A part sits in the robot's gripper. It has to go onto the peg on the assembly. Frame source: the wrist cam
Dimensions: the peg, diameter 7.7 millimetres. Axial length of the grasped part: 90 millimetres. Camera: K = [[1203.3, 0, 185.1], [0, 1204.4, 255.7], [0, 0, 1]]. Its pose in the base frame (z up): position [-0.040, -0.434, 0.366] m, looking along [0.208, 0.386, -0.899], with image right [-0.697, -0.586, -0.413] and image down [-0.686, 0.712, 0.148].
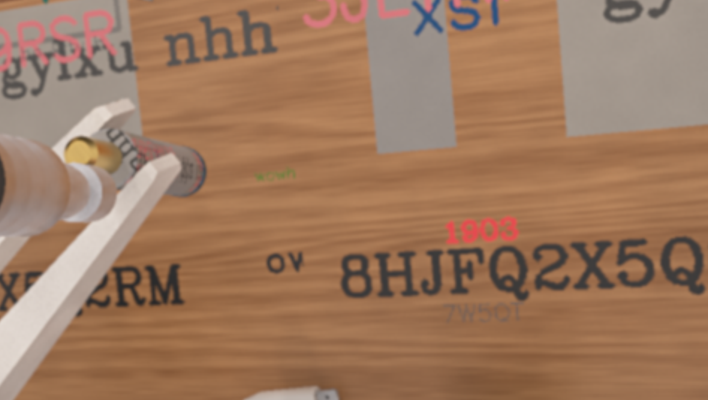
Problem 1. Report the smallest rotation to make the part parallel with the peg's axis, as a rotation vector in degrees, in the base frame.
[-2, 2, 0]
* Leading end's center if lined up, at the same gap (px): (75, 152)
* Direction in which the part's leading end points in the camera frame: [0.20, -0.03, 0.98]
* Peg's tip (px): (78, 153)
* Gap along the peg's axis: 3 mm
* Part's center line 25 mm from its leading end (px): (53, 190)
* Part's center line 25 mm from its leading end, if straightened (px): (47, 190)
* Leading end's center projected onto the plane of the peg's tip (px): (93, 194)
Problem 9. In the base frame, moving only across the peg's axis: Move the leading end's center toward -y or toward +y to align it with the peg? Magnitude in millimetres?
4 mm -y
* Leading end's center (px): (90, 193)
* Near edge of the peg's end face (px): (90, 155)
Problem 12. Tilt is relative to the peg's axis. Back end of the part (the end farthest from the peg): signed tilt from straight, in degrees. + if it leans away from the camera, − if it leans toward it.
-3°
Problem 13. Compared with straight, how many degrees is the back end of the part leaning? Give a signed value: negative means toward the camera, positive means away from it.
-3°
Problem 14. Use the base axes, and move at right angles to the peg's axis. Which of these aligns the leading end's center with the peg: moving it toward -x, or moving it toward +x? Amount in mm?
8 mm +x
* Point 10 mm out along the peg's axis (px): (62, 150)
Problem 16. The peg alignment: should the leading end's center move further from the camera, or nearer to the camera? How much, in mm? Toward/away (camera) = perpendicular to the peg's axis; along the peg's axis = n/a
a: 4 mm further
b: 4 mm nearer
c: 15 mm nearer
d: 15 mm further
a
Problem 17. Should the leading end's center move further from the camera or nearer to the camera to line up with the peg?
Further
